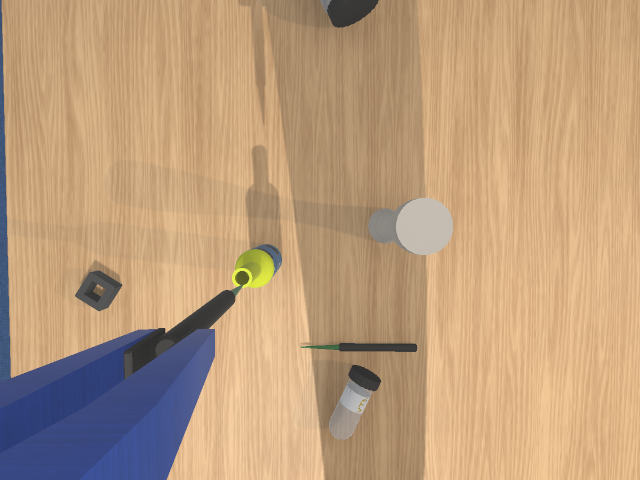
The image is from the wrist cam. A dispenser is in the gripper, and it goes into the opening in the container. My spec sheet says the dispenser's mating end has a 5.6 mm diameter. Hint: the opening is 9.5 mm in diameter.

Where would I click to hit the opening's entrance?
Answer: (242, 278)

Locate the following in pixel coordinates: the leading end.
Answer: (242, 285)

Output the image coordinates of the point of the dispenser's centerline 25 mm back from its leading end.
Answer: (233, 292)

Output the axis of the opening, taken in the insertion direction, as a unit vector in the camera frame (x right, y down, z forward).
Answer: [-0.02, -0.04, 1.00]

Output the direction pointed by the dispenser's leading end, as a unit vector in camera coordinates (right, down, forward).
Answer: [-0.02, -0.04, 1.00]

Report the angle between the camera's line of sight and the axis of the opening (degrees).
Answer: 12.7

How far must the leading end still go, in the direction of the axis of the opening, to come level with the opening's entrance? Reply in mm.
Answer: Can't tell exactly from nearly end-on: about 16 to 44 mm. A look from the side would settle it.

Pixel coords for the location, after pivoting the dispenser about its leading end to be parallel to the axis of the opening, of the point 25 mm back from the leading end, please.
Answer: (233, 292)

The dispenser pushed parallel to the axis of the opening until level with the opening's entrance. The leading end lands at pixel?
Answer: (250, 278)

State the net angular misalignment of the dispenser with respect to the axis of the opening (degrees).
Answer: 0.0
